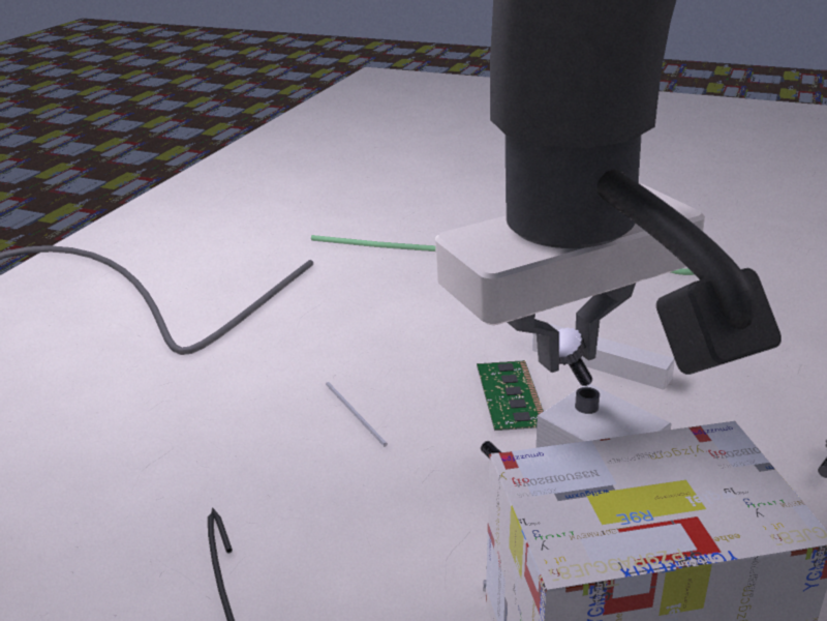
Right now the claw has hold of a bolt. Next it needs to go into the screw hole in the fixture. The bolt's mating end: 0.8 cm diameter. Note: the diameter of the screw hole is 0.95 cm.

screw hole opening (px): (587, 393)
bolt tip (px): (586, 380)
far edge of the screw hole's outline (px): (588, 388)
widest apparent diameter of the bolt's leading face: 14 px
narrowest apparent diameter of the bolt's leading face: 11 px
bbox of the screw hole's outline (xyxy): [578, 388, 596, 398]
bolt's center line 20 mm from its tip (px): (573, 358)
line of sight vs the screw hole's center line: 55°
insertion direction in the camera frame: [0.03, 0.87, 0.49]
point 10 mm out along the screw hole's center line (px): (589, 378)
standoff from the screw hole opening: 7.6 mm
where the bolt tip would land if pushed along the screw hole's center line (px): (585, 392)
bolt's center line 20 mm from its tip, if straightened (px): (588, 349)

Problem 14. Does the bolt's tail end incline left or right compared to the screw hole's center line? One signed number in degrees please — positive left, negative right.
+22

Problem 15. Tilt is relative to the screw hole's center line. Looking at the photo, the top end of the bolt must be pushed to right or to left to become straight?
right

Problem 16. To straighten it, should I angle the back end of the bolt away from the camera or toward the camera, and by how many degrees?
Away from the camera, 21 degrees

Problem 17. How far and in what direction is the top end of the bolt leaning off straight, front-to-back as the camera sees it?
21° toward the camera

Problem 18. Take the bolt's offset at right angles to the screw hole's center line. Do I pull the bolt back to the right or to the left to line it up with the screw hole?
right

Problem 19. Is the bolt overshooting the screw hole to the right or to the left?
left
